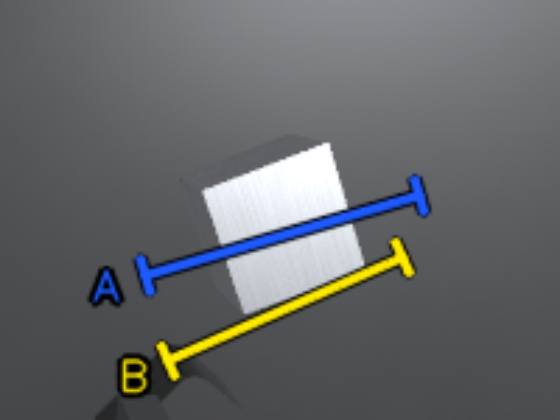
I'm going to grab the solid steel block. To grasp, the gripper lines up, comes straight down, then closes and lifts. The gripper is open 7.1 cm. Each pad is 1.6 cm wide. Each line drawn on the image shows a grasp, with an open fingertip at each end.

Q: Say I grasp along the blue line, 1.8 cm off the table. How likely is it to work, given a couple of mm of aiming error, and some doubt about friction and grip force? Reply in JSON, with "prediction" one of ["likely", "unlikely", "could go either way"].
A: {"prediction": "likely"}
